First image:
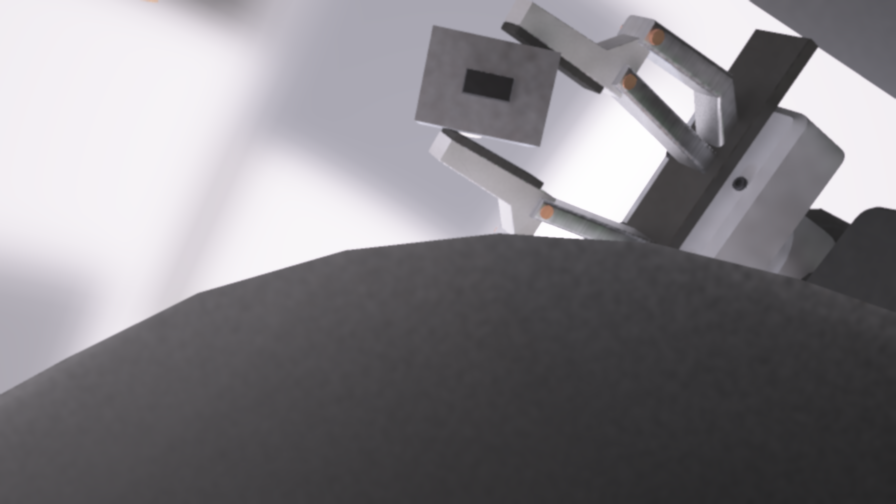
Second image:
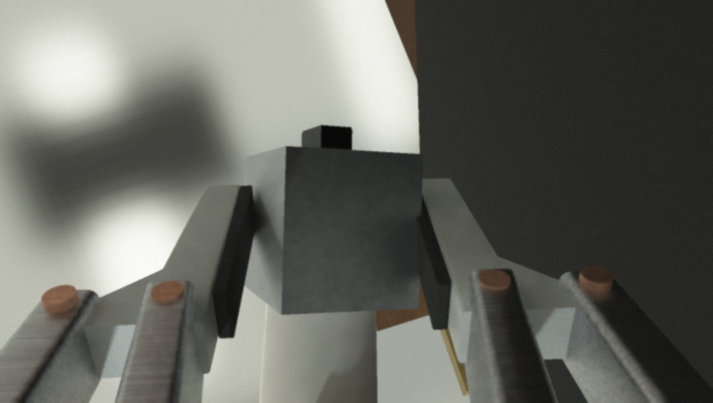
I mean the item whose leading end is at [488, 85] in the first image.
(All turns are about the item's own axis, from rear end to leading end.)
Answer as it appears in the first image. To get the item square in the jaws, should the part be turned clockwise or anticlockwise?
clockwise

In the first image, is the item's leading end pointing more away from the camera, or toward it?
toward

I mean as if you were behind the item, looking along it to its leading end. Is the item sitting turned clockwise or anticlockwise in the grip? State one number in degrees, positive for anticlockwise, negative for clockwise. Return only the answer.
-19

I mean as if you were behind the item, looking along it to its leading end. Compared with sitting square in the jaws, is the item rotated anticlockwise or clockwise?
clockwise
